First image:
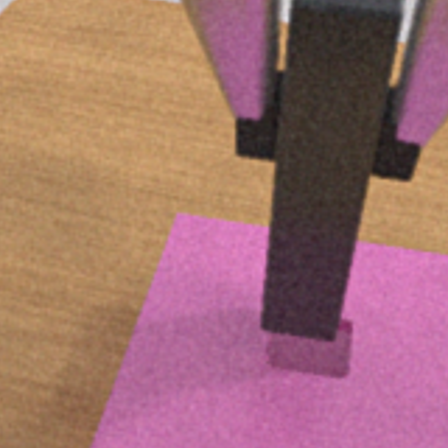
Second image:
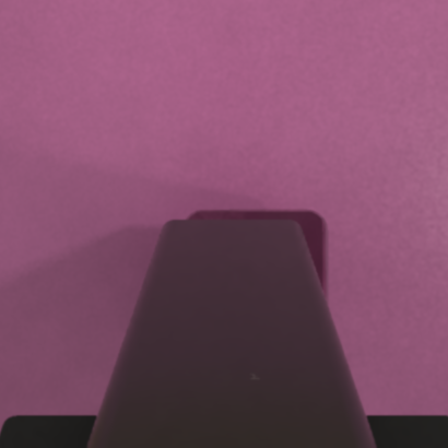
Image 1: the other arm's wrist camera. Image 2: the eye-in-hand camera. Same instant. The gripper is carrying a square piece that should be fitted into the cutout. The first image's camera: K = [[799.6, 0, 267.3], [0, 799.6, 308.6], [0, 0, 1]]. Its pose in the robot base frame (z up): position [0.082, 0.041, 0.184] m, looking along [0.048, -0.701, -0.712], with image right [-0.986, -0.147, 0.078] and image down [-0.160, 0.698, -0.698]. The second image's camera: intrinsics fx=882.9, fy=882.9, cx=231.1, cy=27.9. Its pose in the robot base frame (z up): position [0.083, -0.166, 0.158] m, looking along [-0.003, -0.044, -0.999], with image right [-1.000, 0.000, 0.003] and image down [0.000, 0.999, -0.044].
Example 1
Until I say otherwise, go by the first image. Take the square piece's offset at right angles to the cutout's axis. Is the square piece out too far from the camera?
Yes

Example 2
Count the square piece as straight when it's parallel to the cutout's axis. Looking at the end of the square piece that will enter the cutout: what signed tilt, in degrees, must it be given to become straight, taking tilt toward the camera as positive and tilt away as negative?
3°

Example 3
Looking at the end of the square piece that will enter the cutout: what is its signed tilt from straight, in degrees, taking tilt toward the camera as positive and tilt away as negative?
-3°

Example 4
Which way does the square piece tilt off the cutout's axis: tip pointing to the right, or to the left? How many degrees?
0°

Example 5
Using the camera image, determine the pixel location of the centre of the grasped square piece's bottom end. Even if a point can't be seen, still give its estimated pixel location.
(301, 310)

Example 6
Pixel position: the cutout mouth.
(310, 342)

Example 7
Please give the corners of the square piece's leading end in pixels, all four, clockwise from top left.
(273, 280), (338, 291), (332, 341), (262, 330)

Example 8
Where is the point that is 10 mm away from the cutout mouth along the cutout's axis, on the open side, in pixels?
(314, 320)

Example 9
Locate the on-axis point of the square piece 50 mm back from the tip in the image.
(321, 181)

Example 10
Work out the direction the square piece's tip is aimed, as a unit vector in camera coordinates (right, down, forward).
[-0.07, 0.66, 0.74]

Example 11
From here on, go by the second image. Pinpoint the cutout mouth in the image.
(255, 283)

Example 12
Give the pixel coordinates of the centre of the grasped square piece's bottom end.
(231, 288)

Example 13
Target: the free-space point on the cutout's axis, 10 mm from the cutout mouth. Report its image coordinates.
(256, 298)

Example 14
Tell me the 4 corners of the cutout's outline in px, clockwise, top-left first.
(184, 211), (325, 211), (326, 355), (184, 355)

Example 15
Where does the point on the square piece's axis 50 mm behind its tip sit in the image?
(231, 426)

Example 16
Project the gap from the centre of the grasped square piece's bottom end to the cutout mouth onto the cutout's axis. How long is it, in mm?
11.3 mm

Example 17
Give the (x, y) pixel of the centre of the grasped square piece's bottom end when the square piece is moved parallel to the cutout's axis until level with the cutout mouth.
(231, 272)

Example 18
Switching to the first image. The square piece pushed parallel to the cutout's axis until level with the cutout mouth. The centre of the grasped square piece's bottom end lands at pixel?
(297, 335)

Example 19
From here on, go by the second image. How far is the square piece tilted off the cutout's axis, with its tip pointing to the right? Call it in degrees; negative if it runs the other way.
0
